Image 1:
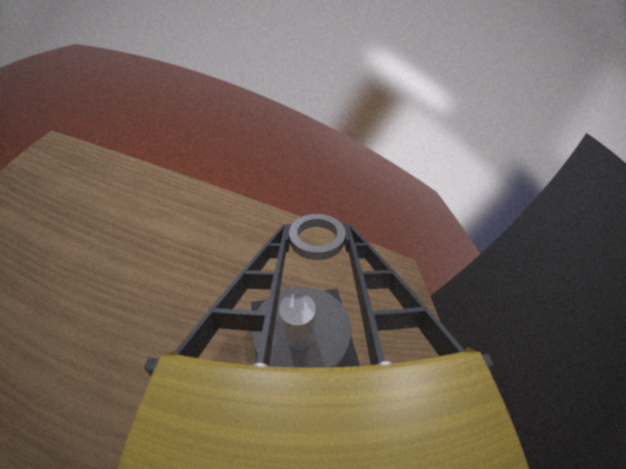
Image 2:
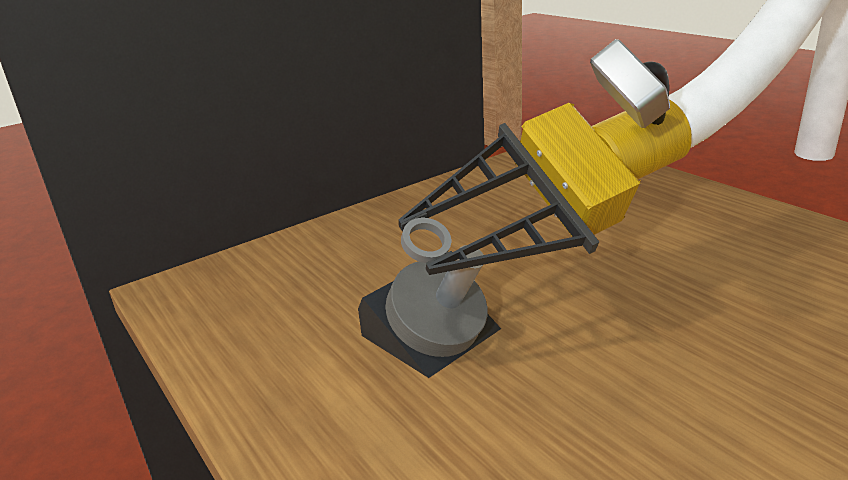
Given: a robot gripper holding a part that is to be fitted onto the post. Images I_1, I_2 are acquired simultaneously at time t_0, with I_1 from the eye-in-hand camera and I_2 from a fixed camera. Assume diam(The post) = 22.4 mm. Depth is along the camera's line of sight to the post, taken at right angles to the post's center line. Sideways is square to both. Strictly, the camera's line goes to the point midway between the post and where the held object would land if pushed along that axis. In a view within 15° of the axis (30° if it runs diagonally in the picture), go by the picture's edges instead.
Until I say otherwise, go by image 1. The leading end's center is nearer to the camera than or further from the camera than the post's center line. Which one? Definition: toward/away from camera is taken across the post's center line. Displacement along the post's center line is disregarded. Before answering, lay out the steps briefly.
Image 1: leading end at (317, 240), post at (297, 308)
Image 2: leading end at (424, 243), post at (471, 256)
Let g be the gap along the axis, d the offset away from image 1's camera, and s the offset to the right in image 1
s ≈ 14.1 mm
In image 1 it looks 42.9 mm out along the axis: 0.44 g + 0.89 d - 0.09 s = 42.9
In image 2 it looks -8.0 mm out along the axis: 0.69 g - 0.61 d + 0.4 s = -8.0
Solving: g = 16.8 mm, d = 41.3 mm
Final answer: Further
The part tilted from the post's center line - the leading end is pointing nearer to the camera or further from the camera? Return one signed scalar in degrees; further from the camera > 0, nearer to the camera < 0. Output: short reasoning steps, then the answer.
Leading end at (317, 240)
10 mm back along its center line: (317, 228)
If it were straight, that would be at (317, 229)
The difference has a component of 0.8 px further from the camera
At about 1.13 px/mm, that's 0.8 / 1.13 = 0.7 mm
Its back end leans asin(0.7 / 10) = 4° that way, so its leading end points nearer to the camera
Final answer: -4
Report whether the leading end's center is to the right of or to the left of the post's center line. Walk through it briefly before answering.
Leading end at (317, 240), post at (297, 308)
Gap along the axis ≈ 16.8 mm
Pushed straight on, it lands at (316, 255)
Its miss has a component of 21.3 px to the right
Scale that way ≈ 1.51 px/mm
Offset = 21.3 / 1.51 = 14.1 mm
Final answer: Right
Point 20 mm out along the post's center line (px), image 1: (295, 292)
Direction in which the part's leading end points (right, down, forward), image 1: [-0.01, 0.73, 0.68]
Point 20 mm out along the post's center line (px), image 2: (480, 240)
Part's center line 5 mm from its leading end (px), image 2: (426, 239)
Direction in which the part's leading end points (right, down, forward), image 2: [-0.22, 0.60, 0.77]
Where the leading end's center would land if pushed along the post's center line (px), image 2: (418, 257)
